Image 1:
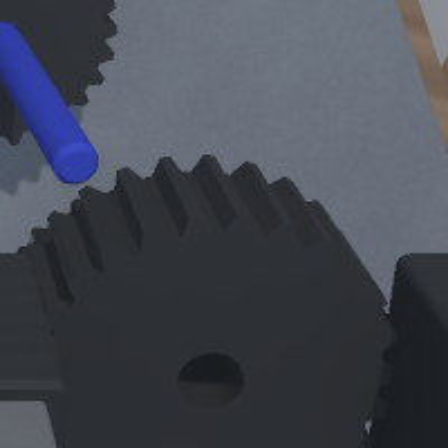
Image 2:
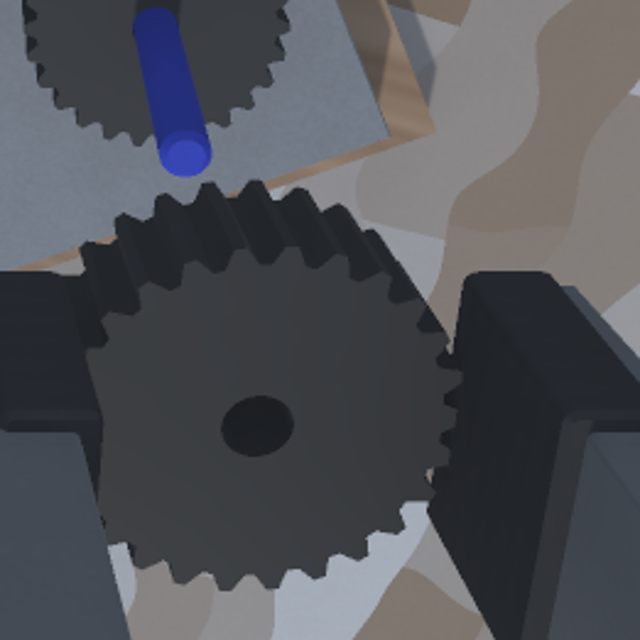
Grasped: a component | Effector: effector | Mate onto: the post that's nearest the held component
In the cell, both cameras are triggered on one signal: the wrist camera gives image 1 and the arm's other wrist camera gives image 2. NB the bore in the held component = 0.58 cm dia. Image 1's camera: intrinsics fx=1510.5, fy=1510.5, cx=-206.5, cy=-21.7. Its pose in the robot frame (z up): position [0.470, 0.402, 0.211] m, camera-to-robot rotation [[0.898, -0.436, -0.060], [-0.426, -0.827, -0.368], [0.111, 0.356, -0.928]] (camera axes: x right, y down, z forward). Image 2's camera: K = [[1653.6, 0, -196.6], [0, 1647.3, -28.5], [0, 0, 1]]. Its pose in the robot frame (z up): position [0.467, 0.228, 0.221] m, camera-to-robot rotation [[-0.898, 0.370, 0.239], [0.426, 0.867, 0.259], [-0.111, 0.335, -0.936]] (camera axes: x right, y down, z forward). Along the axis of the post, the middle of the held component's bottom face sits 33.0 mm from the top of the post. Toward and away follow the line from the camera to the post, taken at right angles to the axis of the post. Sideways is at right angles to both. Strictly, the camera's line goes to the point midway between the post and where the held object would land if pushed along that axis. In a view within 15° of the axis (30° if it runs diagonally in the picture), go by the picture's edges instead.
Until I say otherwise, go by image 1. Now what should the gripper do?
Tilt the component's rear end 5° right and 4° away from the camera, pivoting on its leading end. Shift the component 1.2 mm left and 1.9 mm away from the camera. Then push it straight on.
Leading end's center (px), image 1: [180, 311]
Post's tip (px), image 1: [77, 166]
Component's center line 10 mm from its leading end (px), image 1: [207, 374]
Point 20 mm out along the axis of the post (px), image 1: [133, 259]
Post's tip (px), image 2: [186, 156]
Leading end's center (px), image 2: [224, 349]
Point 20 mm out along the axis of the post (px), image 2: [209, 251]
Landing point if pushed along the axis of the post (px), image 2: [184, 176]
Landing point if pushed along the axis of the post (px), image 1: [79, 149]
